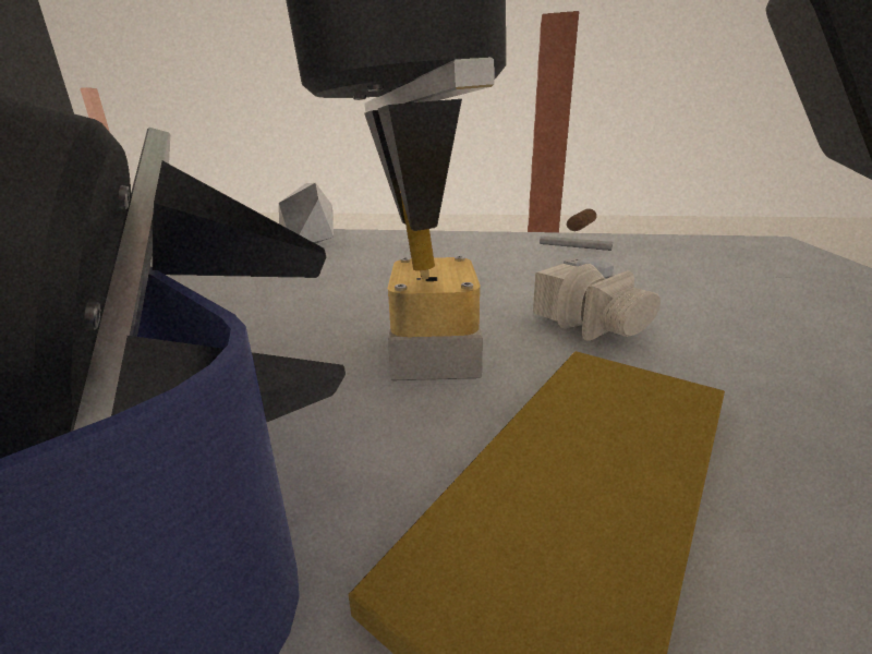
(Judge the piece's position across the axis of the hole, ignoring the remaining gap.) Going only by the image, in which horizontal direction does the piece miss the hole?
Leftward

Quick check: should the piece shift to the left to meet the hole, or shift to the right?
It should shift to the right.

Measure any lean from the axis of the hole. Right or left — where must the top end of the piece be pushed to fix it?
It must be pushed to the right.
